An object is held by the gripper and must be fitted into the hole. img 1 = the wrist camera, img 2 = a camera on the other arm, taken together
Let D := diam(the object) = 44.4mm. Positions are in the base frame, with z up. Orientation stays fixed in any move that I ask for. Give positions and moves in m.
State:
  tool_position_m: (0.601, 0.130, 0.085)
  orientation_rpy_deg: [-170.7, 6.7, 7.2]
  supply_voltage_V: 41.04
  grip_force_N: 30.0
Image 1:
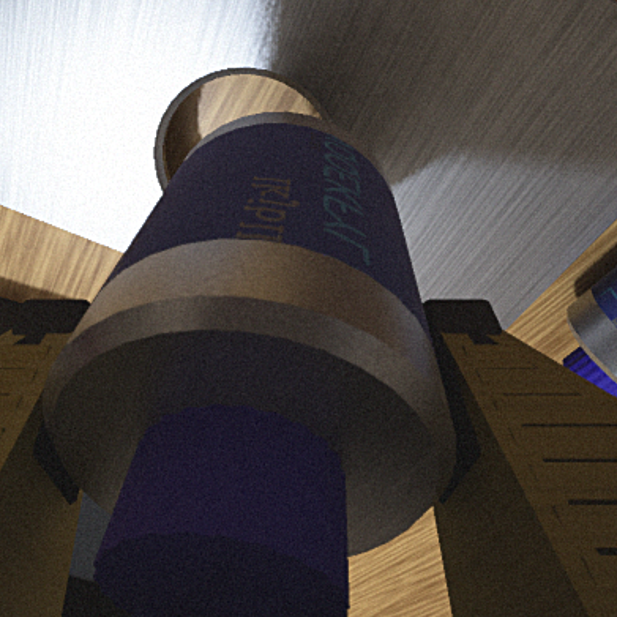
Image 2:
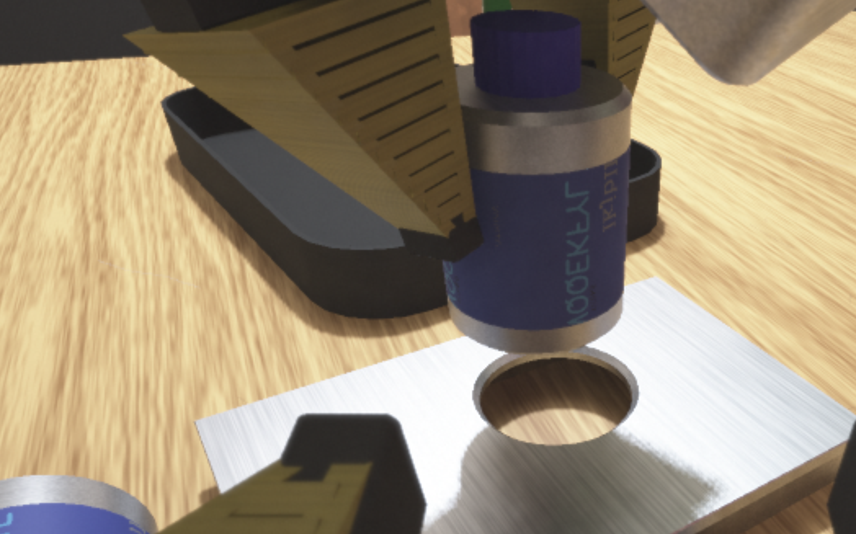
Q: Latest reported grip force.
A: 30.0 N
